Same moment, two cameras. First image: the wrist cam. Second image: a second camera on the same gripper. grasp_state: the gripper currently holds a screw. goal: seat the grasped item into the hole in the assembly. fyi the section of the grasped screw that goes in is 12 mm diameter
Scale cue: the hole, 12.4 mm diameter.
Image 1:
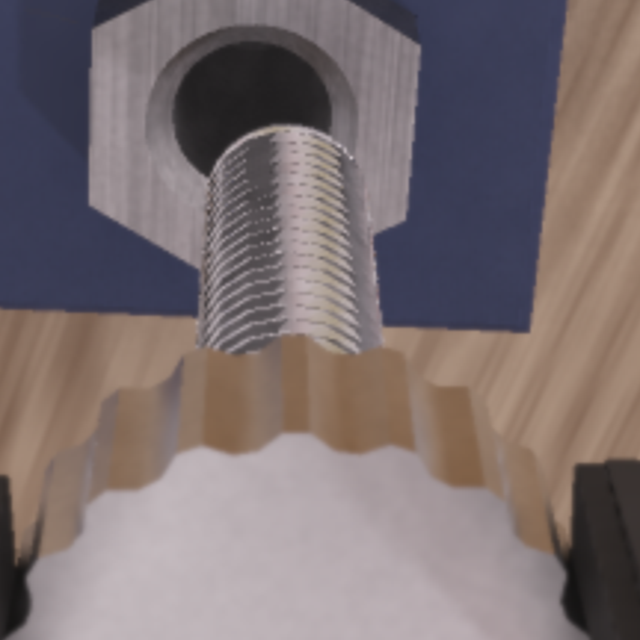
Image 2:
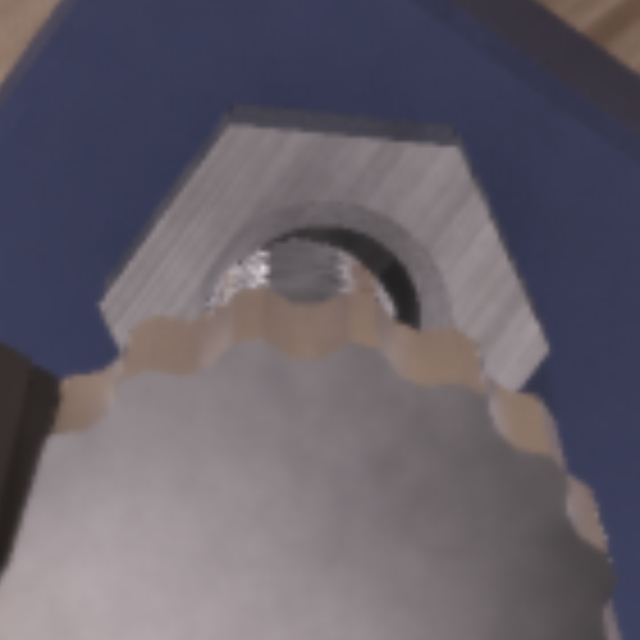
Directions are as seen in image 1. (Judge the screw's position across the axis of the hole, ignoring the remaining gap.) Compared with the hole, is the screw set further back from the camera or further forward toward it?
Further back
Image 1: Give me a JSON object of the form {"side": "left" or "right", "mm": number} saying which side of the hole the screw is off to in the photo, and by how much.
{"side": "right", "mm": 2.5}
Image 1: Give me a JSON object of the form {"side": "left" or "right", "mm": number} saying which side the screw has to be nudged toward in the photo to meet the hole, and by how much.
{"side": "left", "mm": 2.5}
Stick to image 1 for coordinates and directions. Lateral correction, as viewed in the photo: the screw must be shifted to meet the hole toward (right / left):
Left
